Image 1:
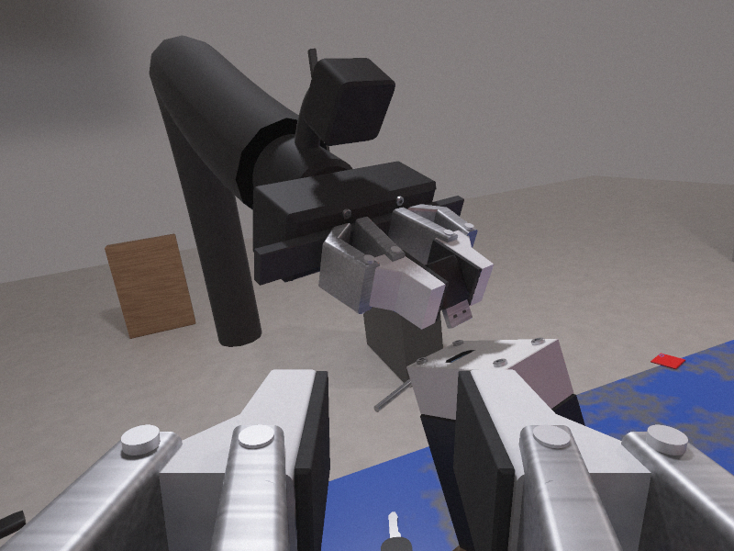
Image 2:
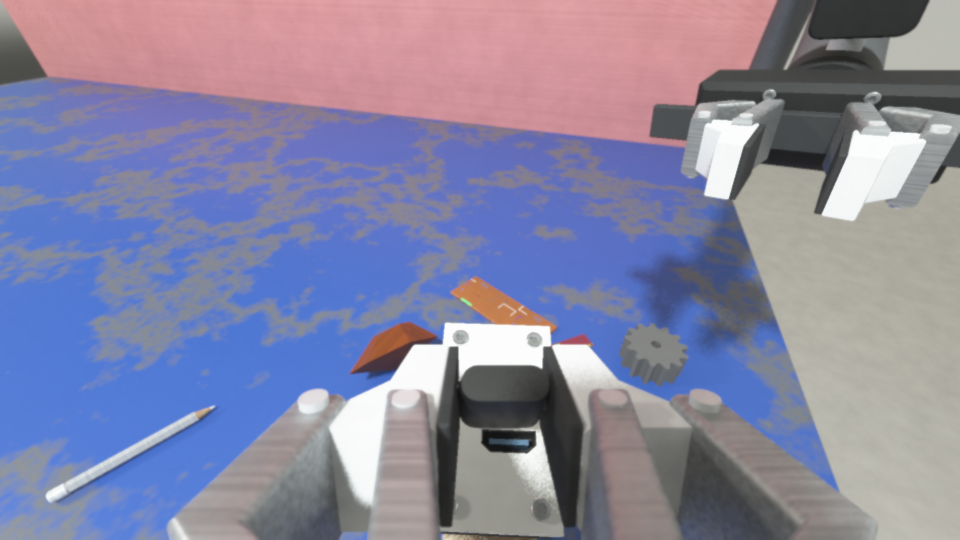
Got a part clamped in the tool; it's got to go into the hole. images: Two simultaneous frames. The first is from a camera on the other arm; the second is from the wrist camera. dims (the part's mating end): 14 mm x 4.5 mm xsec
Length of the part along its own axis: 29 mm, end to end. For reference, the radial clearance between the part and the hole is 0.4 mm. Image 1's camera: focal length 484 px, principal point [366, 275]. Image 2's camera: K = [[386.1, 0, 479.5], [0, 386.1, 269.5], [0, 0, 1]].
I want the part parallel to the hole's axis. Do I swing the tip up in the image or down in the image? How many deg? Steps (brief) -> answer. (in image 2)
Tip at [498, 420]
20 mm back along its center line: [502, 396]
If it were straight, that would be at [500, 396]
The difference has a component of 0.0 px down in the image
At about 4.76 px/mm, that's 0.0 / 4.76 = 0.0 mm
Its tail end leans asin(0.0 / 20) = 0° that way
So: 0 degrees
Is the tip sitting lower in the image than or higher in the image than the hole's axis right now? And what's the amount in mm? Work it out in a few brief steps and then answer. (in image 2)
Tip at [498, 420], hole at [508, 441]
Gap along the axis ≈ 14.0 mm
Pushed straight in, it lands at [496, 432]
Its miss has a component of 9.1 px up in the image
Scale that way ≈ 3.78 px/mm
Offset = 9.1 / 3.78 = 2.4 mm
So: higher, 2.4 mm
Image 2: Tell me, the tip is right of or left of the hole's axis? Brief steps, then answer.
Tip at [498, 420], hole at [508, 441]
Gap along the axis ≈ 14.0 mm
Pushed straight in, it lands at [496, 432]
Its miss has a component of 11.9 px left
Scale that way ≈ 3.54 px/mm
Offset = 11.9 / 3.54 = 3.4 mm
So: left
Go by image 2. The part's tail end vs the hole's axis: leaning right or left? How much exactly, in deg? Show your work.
Tip at [498, 420]
20 mm back along its center line: [502, 396]
If it were straight, that would be at [500, 396]
The difference has a component of 1.8 px right
At about 4.72 px/mm, that's 1.8 / 4.72 = 0.4 mm
Its tail end leans asin(0.4 / 20) = 1° that way, so its tip points left
So: right, 1 degree
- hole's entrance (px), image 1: [458, 356]
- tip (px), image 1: [458, 323]
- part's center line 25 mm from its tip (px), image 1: [441, 269]
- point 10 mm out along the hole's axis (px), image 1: [452, 334]
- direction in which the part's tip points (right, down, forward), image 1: [0.31, 0.95, 0.05]
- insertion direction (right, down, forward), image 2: [0.01, 0.57, 0.82]
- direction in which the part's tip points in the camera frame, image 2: [-0.01, 0.57, 0.82]
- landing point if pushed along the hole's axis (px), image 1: [467, 353]
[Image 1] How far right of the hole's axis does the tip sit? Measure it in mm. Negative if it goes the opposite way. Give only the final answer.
4.1
